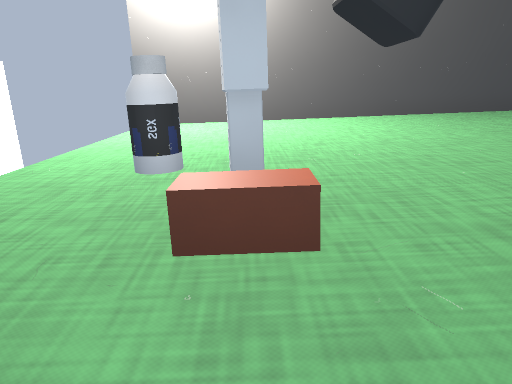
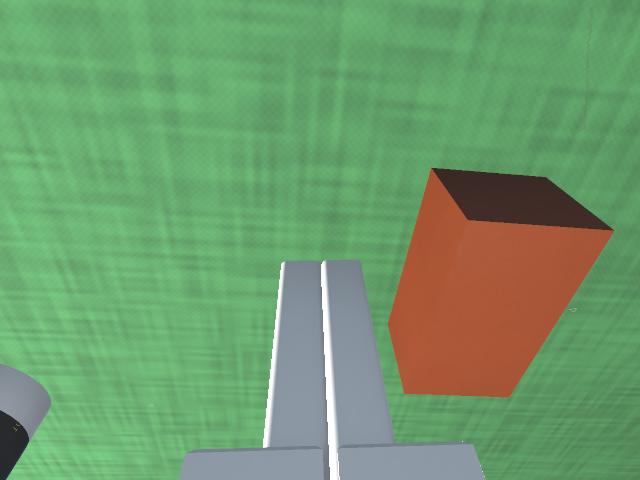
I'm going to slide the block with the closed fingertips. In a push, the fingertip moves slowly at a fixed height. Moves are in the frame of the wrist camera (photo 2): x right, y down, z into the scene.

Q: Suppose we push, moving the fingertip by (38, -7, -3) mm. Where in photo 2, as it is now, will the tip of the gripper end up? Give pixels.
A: (460, 258)

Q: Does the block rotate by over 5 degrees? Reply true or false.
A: true
